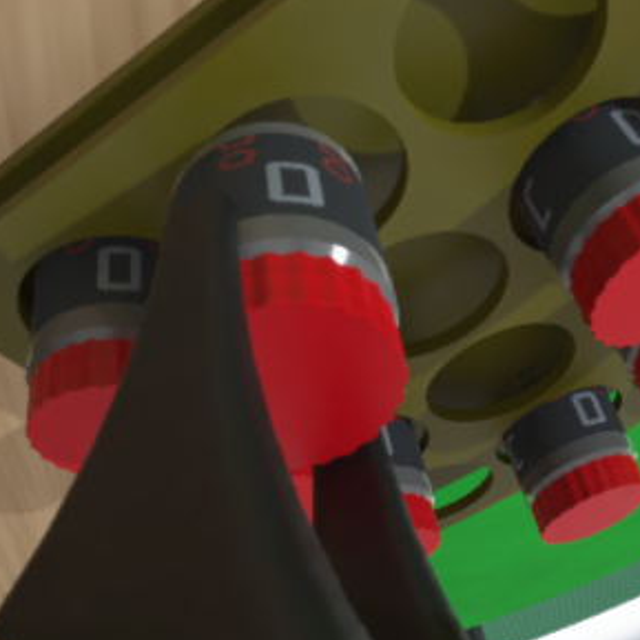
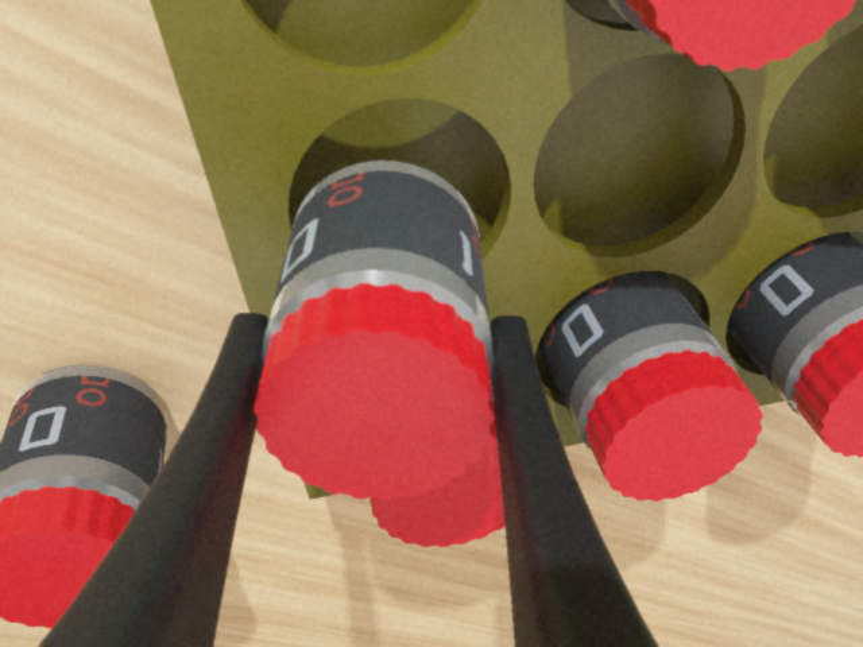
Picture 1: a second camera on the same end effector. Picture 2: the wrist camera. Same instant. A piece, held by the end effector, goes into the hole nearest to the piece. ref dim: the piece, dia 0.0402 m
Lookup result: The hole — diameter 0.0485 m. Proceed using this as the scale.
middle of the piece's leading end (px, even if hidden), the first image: (267, 203)
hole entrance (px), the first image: (299, 189)
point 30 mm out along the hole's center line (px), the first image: (326, 293)
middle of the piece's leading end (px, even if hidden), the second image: (386, 242)
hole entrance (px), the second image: (402, 207)
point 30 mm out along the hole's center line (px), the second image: (427, 287)
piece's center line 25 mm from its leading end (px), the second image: (381, 311)
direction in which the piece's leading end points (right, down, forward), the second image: [0.00, -0.63, 0.78]
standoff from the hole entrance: 3.3 mm
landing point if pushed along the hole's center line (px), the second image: (384, 234)
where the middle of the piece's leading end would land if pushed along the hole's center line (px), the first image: (265, 192)
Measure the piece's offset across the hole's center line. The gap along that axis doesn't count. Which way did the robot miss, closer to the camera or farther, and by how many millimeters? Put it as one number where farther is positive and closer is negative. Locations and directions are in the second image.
+5.2 mm
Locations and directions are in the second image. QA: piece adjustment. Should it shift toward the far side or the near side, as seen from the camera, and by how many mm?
Near side, 5.2 mm
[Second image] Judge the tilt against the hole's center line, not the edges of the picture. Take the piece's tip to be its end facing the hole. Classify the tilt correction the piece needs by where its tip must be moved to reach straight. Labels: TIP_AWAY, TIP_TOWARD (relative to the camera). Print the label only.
TIP_TOWARD
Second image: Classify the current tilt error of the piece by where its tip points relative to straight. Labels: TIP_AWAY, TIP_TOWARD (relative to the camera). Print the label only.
TIP_AWAY
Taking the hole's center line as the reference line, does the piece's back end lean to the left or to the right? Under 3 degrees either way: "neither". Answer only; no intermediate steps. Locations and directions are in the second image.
left
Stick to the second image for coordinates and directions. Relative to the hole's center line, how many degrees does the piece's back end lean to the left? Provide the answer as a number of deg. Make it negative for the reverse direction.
10
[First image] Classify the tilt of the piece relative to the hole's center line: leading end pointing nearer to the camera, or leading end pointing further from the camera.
further
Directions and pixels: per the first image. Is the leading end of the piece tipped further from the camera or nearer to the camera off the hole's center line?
further
